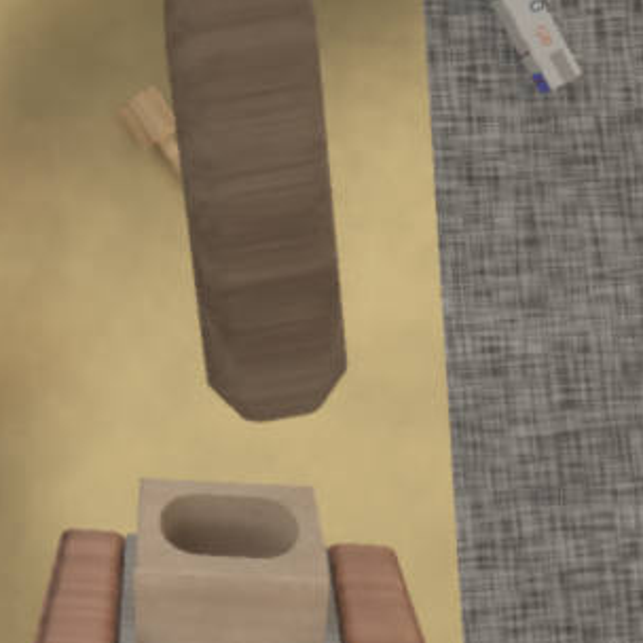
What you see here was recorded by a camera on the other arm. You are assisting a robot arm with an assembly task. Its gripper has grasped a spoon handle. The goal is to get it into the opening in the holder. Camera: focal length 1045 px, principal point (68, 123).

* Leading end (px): (280, 407)
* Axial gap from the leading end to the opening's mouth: 1.95 cm

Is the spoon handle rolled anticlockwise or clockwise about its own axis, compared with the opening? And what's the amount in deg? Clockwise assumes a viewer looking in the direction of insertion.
Anticlockwise, 12°

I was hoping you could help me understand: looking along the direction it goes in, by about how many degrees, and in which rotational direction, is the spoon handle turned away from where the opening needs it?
12° counterclockwise

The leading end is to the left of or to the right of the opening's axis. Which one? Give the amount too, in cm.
Right, 0.49 cm
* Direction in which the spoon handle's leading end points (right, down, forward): [0.14, 0.96, 0.22]

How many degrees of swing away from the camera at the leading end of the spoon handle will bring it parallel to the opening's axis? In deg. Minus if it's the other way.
10

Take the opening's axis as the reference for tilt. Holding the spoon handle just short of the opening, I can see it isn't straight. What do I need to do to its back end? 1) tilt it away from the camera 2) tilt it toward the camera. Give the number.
2
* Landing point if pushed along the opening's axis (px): (272, 548)
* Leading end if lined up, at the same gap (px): (233, 386)

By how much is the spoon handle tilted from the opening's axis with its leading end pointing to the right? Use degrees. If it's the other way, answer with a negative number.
8

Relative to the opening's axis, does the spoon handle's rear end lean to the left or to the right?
Left

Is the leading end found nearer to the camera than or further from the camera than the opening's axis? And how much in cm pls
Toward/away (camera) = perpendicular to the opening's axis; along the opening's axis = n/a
Nearer, 0.27 cm
